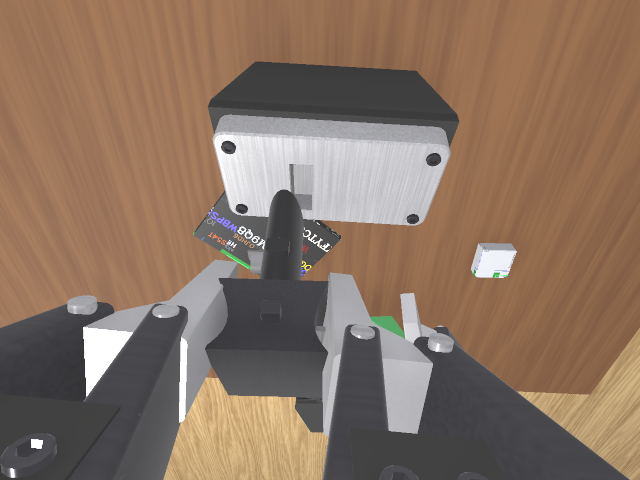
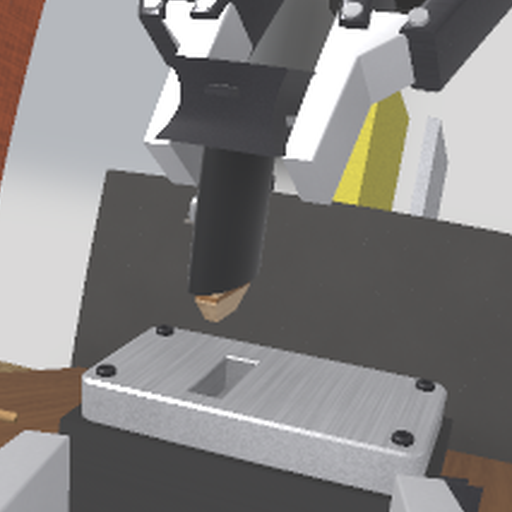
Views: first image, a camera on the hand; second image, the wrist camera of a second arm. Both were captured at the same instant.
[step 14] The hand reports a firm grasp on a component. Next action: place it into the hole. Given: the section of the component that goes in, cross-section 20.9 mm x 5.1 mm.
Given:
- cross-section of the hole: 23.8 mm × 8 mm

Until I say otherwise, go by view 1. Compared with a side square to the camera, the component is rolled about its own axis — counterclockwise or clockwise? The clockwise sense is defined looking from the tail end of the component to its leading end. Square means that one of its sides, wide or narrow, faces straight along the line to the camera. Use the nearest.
counterclockwise
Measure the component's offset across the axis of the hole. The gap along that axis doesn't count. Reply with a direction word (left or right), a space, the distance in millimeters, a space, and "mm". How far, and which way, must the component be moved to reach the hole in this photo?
right 4 mm
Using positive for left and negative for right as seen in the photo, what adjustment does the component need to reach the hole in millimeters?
-4 mm
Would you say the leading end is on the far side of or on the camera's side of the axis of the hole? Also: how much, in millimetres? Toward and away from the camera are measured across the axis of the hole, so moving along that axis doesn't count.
4 mm to the camera's side
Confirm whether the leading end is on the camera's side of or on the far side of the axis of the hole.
camera's side
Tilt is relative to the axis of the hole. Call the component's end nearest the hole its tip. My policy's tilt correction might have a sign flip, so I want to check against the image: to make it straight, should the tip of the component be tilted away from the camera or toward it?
The tip should be tilted toward the camera.
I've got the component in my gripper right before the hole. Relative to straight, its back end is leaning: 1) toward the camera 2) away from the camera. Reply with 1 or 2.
1
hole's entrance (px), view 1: [301, 189]
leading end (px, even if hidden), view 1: [288, 208]
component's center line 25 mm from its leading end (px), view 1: [282, 266]
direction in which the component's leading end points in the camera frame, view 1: [0.01, -0.78, 0.63]
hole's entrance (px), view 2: [224, 375]
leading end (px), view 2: [221, 314]
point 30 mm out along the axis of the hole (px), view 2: [233, 252]
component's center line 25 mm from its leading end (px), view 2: [233, 210]
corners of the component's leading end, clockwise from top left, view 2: [205, 319], [224, 307], [235, 309], [217, 322]
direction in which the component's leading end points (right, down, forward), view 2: [-0.15, 0.91, 0.39]
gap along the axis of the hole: 13 mm
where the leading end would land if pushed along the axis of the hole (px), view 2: [217, 367]
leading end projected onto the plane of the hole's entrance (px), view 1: [292, 181]
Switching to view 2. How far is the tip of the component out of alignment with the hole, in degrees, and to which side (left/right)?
2.4 degrees, left
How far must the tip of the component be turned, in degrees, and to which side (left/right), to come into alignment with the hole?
2.4 degrees, right
